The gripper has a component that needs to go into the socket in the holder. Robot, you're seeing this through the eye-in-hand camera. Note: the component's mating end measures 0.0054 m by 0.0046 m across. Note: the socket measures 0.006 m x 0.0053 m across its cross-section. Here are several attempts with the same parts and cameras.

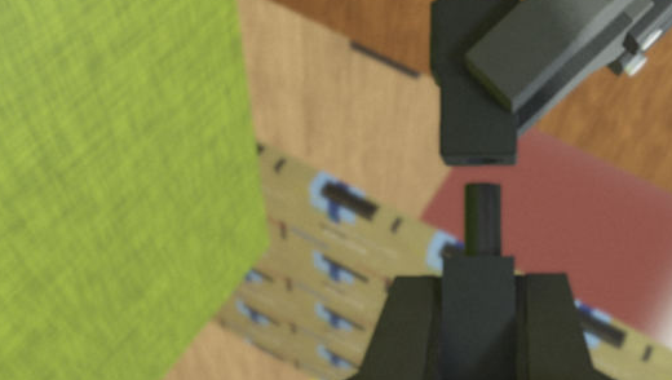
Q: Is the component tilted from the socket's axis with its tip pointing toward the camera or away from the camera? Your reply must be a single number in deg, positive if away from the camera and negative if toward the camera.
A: 0
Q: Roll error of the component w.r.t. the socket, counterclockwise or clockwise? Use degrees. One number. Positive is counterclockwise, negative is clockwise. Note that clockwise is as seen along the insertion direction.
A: 0
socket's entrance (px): [479, 161]

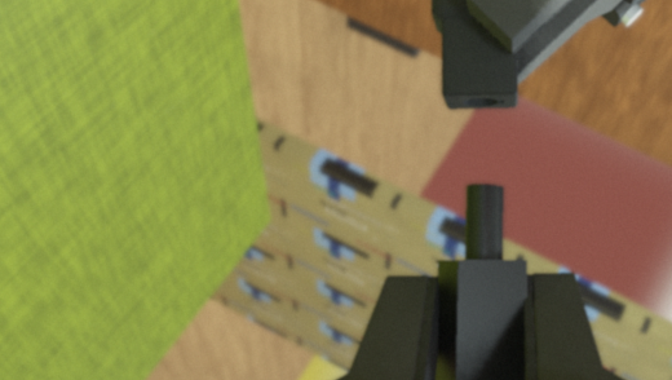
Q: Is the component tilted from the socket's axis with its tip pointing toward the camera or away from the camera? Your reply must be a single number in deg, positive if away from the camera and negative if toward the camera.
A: -1
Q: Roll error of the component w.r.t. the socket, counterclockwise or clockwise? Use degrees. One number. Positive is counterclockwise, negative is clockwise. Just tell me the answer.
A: -21
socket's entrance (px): [481, 102]

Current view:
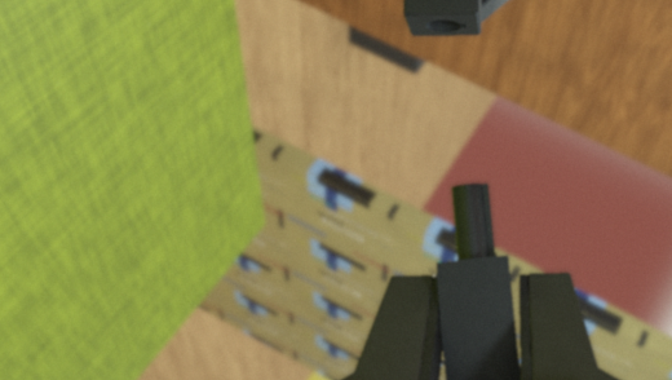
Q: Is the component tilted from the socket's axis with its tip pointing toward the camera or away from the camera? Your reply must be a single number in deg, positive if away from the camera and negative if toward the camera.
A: -2
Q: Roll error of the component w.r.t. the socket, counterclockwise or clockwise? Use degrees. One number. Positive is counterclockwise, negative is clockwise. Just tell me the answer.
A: 0
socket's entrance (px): [443, 26]

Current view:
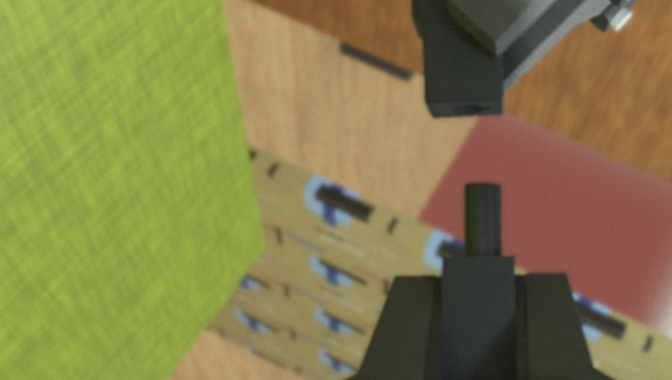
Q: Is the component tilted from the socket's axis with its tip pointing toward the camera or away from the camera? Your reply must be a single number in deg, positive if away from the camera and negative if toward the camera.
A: 0
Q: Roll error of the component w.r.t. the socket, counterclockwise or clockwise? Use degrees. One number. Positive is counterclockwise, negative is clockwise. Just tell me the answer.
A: 0
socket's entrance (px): [466, 109]
